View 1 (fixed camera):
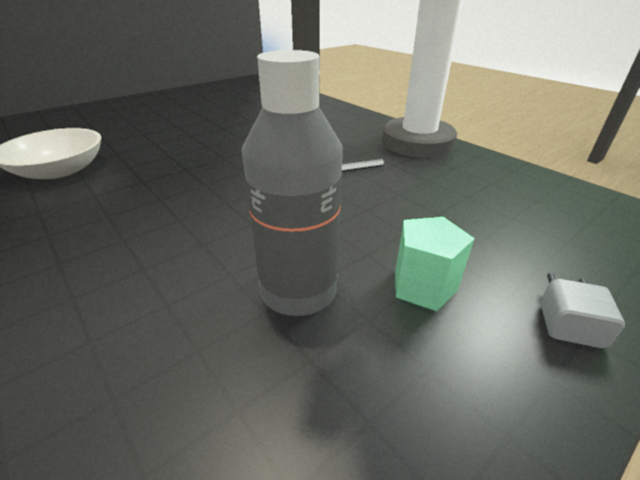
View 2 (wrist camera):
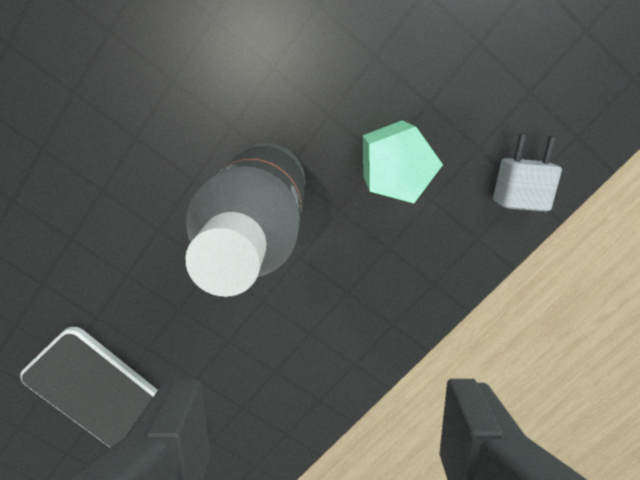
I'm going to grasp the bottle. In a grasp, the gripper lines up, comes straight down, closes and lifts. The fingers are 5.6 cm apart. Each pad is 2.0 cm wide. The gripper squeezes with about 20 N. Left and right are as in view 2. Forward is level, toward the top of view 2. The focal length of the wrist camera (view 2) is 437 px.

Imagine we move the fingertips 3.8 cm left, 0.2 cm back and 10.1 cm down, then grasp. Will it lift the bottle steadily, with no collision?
Yes.

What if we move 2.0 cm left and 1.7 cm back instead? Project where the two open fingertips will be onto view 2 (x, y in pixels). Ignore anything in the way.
(134, 472) and (357, 471)

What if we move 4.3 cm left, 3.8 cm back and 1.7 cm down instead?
(91, 479) and (274, 478)

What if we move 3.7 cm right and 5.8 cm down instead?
(347, 303) and (502, 302)
